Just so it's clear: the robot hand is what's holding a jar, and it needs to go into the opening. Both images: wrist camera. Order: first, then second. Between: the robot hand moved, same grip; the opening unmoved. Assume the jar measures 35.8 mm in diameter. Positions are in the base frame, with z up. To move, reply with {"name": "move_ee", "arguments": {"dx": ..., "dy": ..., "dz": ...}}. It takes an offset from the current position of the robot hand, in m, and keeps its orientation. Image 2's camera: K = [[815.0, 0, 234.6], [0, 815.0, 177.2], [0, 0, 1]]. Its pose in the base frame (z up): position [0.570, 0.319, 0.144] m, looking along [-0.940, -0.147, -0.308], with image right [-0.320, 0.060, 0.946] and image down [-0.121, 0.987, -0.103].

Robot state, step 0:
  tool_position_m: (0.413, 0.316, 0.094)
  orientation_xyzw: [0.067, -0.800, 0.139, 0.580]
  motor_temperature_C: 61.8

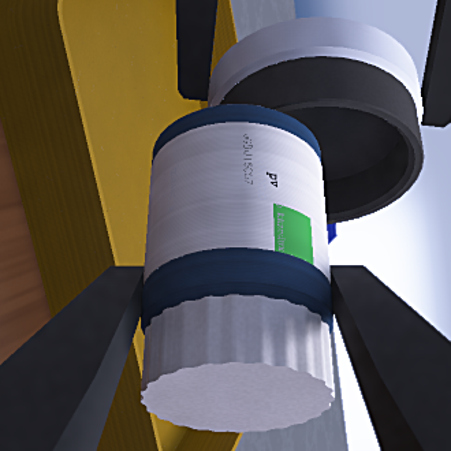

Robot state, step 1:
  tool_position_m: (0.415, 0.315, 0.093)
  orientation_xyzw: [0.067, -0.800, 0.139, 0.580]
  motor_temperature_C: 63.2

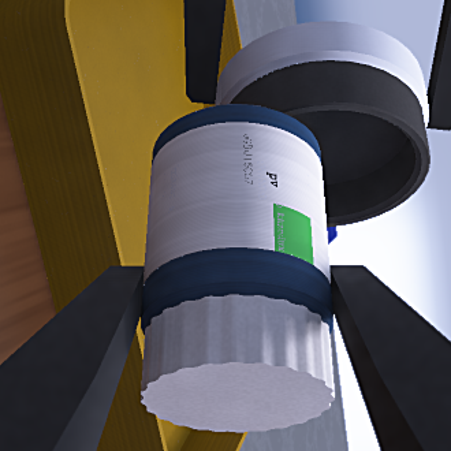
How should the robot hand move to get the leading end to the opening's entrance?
{"name": "move_ee", "arguments": {"dx": -0.016, "dy": 0.004, "dz": 0.015}}
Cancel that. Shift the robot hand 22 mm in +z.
{"name": "move_ee", "arguments": {"dx": 0.000, "dy": 0.000, "dz": 0.022}}
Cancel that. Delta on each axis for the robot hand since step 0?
(0.002, -0.001, -0.001)
